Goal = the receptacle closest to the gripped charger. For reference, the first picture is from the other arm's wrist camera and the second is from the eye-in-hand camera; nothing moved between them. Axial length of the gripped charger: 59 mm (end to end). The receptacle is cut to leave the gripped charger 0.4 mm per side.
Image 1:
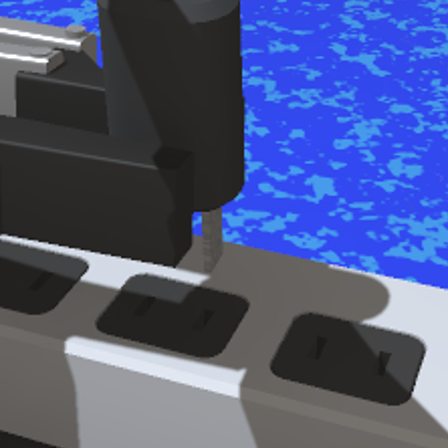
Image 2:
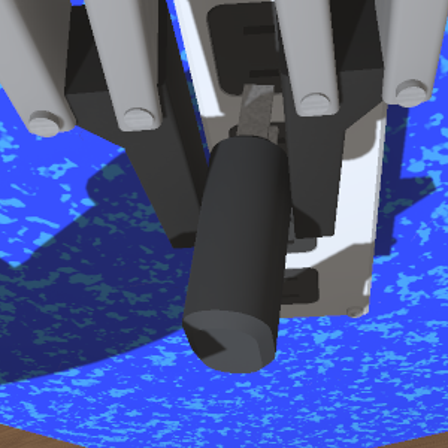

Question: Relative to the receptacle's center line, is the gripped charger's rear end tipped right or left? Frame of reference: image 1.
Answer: left
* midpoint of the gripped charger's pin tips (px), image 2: (262, 107)

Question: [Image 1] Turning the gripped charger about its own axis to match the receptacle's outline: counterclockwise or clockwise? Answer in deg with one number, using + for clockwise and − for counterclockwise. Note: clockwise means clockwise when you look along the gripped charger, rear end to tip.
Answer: 0

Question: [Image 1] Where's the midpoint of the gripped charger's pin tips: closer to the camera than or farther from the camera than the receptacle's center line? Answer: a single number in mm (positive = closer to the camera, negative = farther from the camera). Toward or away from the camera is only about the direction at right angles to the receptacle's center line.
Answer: 1.0

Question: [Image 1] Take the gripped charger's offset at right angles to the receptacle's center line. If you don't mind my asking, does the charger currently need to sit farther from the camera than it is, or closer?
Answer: farther
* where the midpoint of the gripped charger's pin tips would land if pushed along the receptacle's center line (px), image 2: (261, 59)

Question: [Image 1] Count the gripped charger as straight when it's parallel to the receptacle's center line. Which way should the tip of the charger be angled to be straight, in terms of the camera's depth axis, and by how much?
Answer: Toward the camera, 6°

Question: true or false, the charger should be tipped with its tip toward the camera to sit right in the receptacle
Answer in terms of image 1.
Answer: true
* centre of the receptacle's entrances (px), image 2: (261, 52)
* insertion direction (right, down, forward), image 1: [-0.03, 0.94, 0.34]
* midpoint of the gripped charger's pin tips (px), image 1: (183, 256)

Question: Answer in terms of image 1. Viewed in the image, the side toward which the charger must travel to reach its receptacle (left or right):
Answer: Left
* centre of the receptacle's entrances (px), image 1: (173, 313)
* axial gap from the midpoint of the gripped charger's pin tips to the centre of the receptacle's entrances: 13.8 mm
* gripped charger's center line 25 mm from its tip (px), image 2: (249, 201)
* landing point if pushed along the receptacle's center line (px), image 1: (183, 315)
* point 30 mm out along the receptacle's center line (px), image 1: (174, 181)

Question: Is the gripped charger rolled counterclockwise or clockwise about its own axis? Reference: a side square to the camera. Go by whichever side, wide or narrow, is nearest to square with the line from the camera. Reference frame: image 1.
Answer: clockwise
